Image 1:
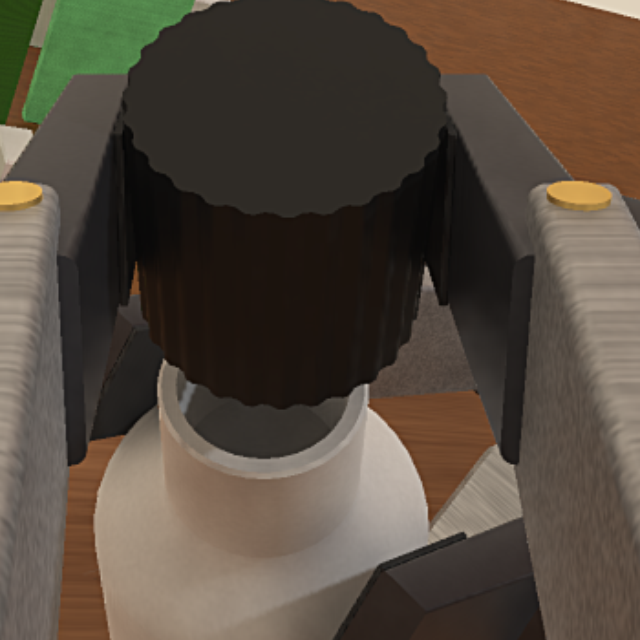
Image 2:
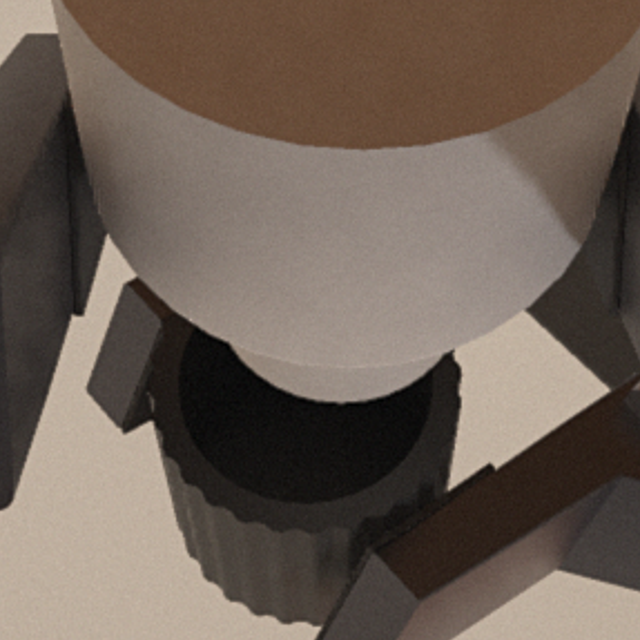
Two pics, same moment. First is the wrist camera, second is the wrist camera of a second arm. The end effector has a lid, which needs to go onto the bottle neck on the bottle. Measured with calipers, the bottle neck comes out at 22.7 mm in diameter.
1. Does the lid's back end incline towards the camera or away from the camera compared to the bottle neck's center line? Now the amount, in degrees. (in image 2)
1° away

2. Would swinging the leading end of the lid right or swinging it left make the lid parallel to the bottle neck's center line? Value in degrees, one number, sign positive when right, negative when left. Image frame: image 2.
+1

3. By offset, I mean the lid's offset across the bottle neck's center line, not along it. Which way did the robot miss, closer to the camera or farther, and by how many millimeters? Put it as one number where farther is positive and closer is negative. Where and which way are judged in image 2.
-5.1 mm

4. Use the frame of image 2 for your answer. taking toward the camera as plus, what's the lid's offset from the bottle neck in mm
+5.1 mm

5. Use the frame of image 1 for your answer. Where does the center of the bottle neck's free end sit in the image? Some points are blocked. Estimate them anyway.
(263, 383)

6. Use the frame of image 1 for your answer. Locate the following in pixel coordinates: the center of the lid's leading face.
(279, 290)

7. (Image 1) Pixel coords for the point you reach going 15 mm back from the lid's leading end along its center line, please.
(282, 194)

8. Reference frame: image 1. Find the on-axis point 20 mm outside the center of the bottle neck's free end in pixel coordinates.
(264, 260)

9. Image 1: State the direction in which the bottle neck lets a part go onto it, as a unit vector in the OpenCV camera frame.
[0.00, 0.73, 0.69]

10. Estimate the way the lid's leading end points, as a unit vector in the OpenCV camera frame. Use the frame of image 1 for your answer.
[0.00, 0.71, 0.70]

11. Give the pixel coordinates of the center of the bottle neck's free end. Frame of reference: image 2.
(339, 287)

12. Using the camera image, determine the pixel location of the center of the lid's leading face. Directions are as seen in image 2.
(305, 379)

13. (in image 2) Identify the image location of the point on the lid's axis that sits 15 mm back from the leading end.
(307, 441)

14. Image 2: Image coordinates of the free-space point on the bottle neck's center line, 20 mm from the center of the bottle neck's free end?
(335, 381)

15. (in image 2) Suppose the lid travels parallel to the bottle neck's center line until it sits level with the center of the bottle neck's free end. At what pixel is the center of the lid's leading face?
(305, 337)

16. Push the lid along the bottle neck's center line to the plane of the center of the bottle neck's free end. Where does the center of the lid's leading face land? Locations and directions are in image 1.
(278, 340)
